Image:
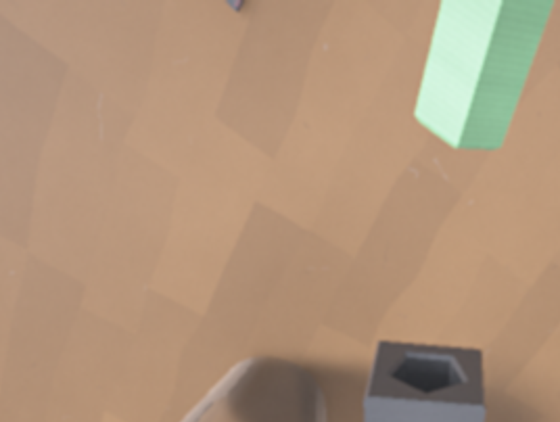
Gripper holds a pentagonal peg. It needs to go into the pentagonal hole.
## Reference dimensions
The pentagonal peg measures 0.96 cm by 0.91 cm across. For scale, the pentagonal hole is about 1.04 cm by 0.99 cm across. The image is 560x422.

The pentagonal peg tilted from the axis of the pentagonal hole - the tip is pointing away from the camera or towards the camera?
away
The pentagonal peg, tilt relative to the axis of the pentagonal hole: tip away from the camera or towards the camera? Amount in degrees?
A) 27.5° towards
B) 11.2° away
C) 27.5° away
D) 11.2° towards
B
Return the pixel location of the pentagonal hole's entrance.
(427, 370)
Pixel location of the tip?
(457, 131)
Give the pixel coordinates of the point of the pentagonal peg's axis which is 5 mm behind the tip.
(473, 79)
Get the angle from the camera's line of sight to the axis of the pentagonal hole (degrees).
60.4°
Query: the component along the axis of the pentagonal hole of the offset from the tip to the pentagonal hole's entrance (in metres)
0.0291 m
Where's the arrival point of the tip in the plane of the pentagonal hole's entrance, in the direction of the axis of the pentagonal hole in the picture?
(438, 370)
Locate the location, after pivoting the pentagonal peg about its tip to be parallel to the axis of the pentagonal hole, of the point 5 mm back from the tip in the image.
(462, 74)
